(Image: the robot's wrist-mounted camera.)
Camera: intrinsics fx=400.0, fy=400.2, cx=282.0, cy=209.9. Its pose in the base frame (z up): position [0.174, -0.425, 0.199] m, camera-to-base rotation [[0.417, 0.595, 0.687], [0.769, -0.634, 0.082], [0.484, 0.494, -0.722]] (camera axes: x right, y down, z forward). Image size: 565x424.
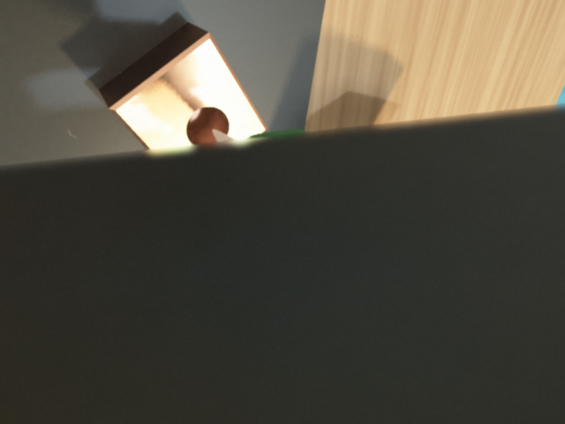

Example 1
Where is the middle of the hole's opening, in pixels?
(208, 128)
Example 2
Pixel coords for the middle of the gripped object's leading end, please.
(214, 130)
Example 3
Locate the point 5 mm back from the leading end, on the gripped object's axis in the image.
(218, 135)
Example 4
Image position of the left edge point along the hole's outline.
(186, 133)
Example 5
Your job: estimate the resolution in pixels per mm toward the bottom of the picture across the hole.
2.4
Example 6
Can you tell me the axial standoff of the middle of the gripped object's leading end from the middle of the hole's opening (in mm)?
2
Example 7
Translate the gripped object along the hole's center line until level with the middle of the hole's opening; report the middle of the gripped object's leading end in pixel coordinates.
(212, 128)
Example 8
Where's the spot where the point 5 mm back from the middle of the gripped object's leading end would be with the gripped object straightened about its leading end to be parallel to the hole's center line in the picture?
(218, 135)
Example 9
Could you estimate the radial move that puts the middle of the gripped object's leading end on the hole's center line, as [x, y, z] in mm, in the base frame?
[-1.0, -1.2, 0.0]
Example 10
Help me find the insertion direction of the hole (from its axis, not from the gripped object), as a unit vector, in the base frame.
[0.00, 0.00, -1.00]
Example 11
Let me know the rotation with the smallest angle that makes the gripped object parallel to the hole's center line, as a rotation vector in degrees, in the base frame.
[0, 0, 0]
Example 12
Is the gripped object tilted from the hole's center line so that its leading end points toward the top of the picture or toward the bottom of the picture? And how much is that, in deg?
0°
